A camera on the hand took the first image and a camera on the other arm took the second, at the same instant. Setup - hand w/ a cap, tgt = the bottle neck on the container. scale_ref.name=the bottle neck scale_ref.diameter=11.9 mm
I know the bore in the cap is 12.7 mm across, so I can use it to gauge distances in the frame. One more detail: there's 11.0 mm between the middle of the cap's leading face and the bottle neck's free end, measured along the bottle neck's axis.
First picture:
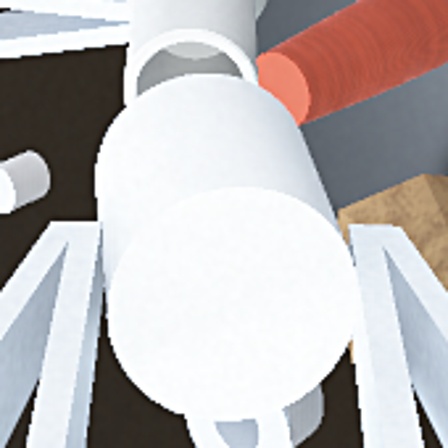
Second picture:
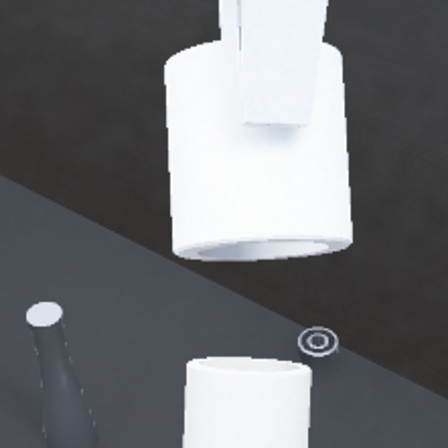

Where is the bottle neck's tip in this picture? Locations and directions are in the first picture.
x=190, y=91
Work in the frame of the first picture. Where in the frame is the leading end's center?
x=202, y=172
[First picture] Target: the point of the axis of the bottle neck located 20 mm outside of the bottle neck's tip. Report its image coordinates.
x=184, y=231
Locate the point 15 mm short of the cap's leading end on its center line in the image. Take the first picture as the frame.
x=227, y=277
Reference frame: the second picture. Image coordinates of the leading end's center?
x=262, y=250
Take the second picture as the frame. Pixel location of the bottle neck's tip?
x=249, y=364
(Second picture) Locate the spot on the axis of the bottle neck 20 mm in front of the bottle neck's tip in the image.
x=258, y=155
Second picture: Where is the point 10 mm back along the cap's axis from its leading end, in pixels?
x=257, y=148
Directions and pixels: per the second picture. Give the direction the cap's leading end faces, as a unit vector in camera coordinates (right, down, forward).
[0.05, 1.00, -0.07]
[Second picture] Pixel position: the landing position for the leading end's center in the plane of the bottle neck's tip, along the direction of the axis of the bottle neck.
x=257, y=363
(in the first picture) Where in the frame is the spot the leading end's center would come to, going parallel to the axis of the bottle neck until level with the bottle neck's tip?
x=204, y=101
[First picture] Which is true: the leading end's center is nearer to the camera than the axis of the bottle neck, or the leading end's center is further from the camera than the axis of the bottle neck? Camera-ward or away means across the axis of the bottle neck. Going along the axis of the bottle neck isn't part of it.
Further
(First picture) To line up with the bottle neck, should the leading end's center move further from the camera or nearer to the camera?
Nearer
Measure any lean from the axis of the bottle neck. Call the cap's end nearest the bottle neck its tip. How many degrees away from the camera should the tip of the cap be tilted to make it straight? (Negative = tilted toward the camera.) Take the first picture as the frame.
-5°
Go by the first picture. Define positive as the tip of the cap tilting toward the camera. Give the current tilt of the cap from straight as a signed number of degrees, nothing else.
-5
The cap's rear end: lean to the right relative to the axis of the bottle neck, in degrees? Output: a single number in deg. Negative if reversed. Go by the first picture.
+8
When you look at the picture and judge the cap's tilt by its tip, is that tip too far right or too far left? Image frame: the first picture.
The tip is too far left.
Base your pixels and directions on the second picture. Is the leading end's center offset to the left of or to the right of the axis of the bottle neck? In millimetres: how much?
Right, 1 mm
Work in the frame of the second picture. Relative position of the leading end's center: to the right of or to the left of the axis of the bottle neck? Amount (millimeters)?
Right, 1 mm
